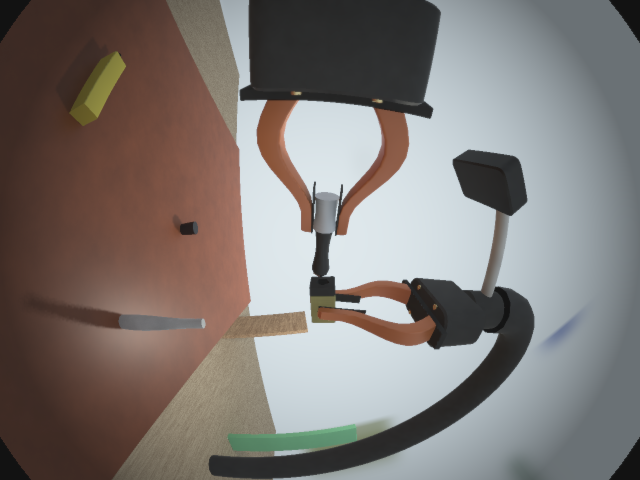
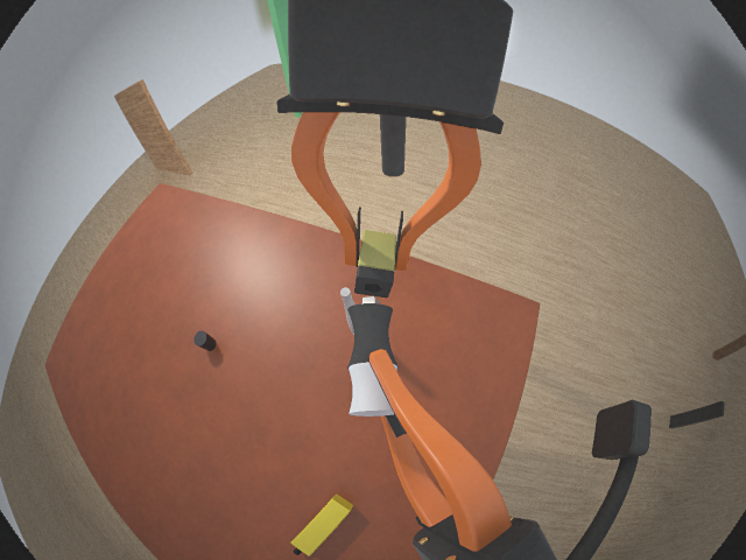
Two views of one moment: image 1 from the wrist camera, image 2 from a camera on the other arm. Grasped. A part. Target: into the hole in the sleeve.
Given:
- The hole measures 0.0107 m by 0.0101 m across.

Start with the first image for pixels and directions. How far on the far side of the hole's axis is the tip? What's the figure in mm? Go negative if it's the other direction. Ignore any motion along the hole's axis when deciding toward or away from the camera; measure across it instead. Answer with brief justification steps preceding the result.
The first image: tip at (320, 273), hole at (322, 281)
The second image: tip at (370, 300), hole at (372, 288)
Let g be the gap along the axis, d the offset away from the first image's camera, and s the offset to the right in the first image
s ≈ -1.6 mm
In the first image it looks 6.6 mm out along the axis: 0.89 g + 0.46 d = 6.6
In the second image it looks -0.8 mm across the axis (right is positive): -1.0 d + 0.01 s = -0.8
Solving: g = 7.0 mm, d = 0.8 mm
Answer: 0.8
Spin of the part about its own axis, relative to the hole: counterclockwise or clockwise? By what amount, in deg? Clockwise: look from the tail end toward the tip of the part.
0 degrees
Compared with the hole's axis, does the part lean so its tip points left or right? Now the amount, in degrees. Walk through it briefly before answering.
Tip at (320, 273)
50 mm back along its center line: (325, 210)
If it were straight, that would be at (317, 207)
The difference has a component of 8.5 px right
At about 1.47 px/mm, that's 8.5 / 1.47 = 5.8 mm
Its tail end leans asin(5.8 / 50) = 7° that way, so its tip points left
Answer: 7 degrees left
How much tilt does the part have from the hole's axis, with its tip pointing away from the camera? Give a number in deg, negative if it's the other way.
8
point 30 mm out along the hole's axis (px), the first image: (321, 244)
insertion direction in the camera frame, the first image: [0.04, 0.95, 0.29]
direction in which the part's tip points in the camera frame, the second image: [-0.04, -0.80, 0.60]
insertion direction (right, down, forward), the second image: [0.10, -0.85, 0.51]
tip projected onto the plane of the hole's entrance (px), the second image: (371, 289)
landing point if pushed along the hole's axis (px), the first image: (320, 281)
